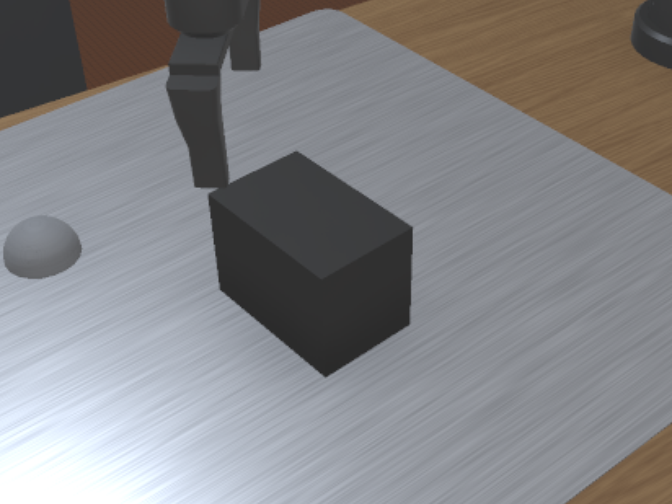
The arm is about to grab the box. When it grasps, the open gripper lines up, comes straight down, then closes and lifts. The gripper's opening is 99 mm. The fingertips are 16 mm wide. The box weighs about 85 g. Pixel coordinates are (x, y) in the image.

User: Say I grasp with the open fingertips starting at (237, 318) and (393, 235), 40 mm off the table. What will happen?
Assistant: It's held firmly, and lifts cleanly.
